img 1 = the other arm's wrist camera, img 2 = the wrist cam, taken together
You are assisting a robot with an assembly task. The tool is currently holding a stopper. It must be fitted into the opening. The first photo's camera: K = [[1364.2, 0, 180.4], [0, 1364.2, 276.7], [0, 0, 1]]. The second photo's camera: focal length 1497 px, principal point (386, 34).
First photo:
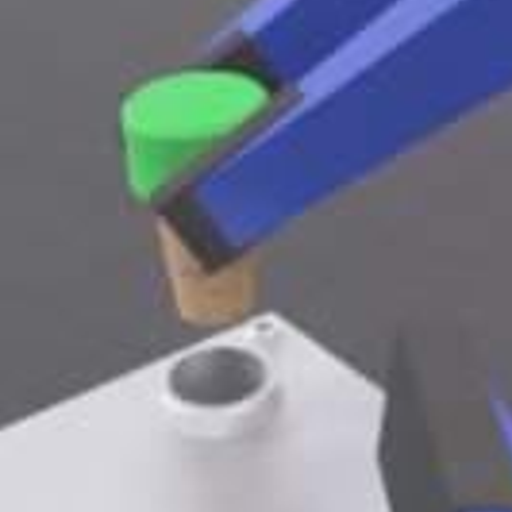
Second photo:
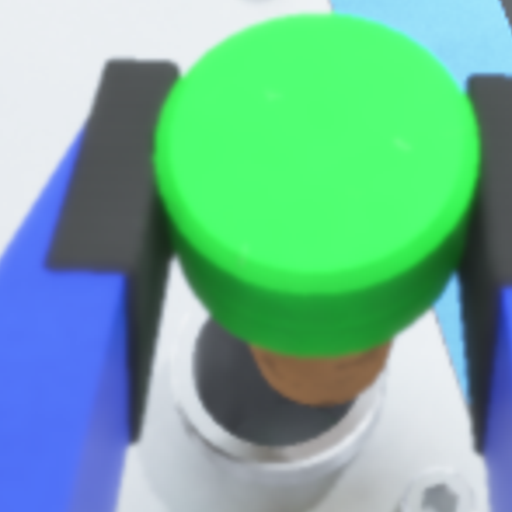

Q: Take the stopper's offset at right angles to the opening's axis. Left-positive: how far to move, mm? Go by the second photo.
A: 3.8 mm
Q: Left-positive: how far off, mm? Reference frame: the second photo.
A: -3.8 mm
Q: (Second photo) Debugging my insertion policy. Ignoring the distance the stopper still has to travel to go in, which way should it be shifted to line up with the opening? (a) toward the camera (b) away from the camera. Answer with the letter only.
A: b
